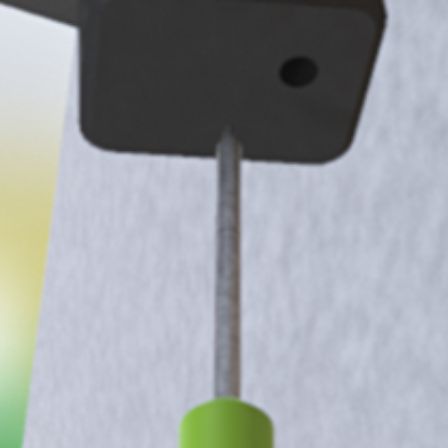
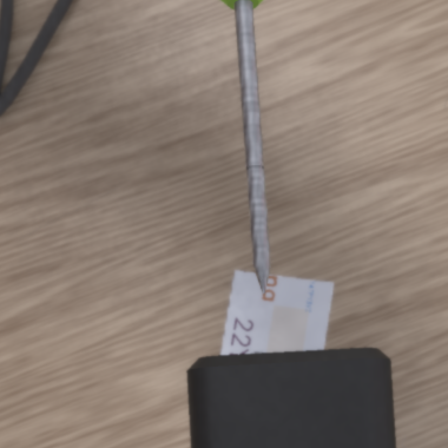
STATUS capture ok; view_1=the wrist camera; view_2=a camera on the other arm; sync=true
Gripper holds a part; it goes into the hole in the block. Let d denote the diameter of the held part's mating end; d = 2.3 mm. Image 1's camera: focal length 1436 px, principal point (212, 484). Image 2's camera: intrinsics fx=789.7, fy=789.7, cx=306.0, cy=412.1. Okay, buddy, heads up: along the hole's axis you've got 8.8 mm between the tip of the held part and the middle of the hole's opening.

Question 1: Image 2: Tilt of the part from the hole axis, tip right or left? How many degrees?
right, 1°
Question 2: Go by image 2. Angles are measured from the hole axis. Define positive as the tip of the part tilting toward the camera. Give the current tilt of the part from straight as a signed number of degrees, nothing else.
-4
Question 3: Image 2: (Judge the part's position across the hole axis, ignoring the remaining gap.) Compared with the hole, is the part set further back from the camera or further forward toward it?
Further forward
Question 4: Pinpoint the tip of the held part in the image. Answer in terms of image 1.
(229, 124)
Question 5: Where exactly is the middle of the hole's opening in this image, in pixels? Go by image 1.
(298, 72)
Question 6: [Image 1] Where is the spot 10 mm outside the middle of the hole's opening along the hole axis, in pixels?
(307, 139)
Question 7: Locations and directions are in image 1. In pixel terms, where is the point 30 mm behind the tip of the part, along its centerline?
(227, 357)
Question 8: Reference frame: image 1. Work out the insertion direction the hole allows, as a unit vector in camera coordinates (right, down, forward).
[-0.05, -0.83, 0.56]
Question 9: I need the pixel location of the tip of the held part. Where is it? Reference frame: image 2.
(264, 293)
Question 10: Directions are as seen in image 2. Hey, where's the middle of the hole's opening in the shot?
(268, 368)
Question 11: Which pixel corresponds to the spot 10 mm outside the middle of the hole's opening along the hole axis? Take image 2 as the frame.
(264, 294)
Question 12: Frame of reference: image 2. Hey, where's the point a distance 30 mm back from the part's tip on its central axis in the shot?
(246, 51)
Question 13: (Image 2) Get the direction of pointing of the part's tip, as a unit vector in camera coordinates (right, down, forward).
[0.07, 1.00, 0.05]
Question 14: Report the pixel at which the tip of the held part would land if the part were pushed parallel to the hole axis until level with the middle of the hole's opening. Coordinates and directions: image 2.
(268, 362)
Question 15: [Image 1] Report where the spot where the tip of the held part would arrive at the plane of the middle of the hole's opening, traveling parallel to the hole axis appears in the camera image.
(224, 65)
